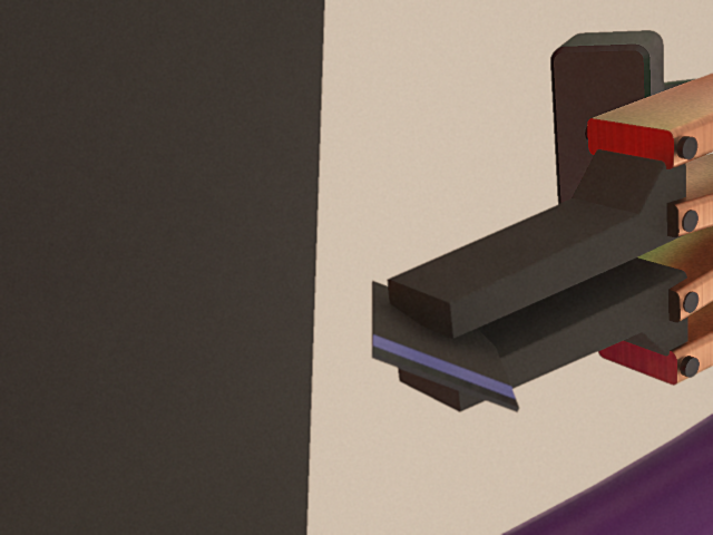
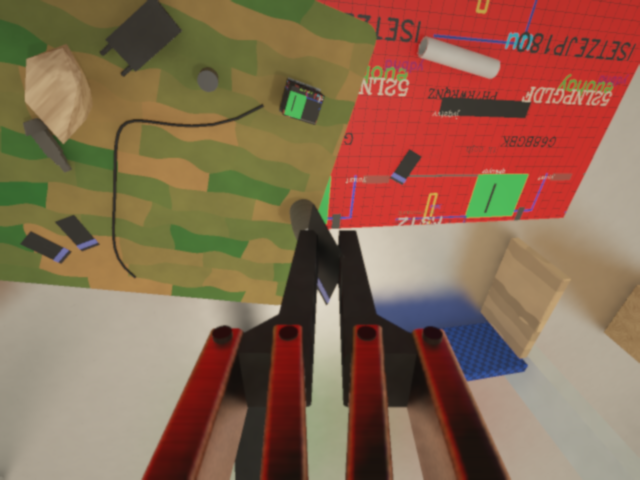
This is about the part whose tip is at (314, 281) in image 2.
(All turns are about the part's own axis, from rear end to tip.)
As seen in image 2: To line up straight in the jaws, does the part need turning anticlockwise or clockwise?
Clockwise
